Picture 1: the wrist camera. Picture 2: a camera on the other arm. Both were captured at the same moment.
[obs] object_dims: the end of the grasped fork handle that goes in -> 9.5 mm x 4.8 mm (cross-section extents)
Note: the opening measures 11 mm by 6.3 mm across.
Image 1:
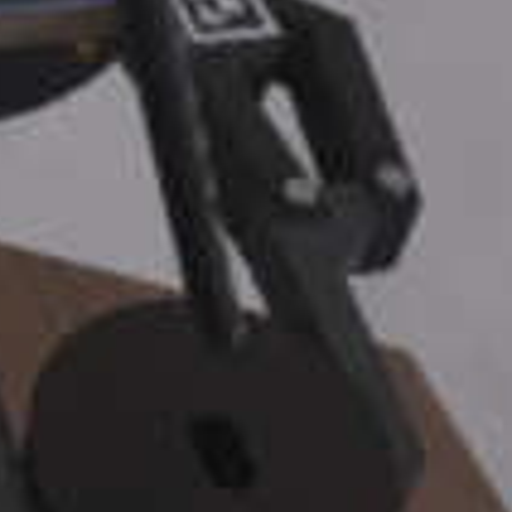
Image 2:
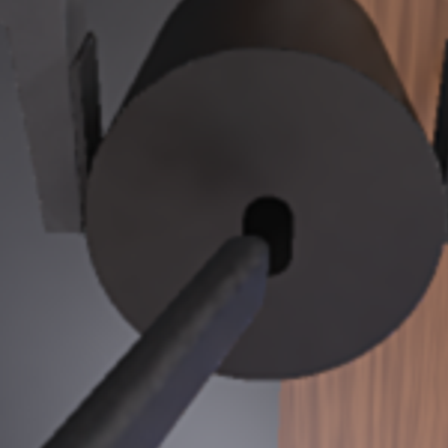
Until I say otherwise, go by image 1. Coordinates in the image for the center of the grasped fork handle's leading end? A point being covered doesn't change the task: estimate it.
(218, 331)
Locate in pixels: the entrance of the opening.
(221, 450)
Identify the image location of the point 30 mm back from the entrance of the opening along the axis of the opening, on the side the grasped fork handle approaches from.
(266, 260)
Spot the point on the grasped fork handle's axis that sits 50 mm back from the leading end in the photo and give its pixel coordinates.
(151, 35)
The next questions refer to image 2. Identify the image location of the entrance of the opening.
(267, 237)
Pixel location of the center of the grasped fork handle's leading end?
(255, 259)
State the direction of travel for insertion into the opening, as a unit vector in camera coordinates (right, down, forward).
[0.06, -0.41, 0.91]
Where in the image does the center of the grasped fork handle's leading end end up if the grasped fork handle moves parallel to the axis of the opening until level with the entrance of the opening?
(258, 206)
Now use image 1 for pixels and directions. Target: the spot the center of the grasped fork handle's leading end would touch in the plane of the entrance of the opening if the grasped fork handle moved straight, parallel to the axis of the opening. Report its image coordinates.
(198, 424)
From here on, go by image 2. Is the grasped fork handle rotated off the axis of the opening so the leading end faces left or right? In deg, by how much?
Right, 20.0°
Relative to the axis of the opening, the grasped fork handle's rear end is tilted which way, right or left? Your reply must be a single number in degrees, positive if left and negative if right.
20.0
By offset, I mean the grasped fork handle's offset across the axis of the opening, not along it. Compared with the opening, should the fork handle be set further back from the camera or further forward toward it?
Further back
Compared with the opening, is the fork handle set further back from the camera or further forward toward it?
Further forward
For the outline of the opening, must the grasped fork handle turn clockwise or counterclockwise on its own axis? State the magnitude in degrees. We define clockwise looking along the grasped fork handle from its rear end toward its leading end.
Counterclockwise, 1.4°
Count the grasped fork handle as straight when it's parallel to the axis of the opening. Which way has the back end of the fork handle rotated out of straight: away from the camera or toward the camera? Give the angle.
Away from the camera, 4.0°
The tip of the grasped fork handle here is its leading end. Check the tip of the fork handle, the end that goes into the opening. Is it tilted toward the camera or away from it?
Toward the camera
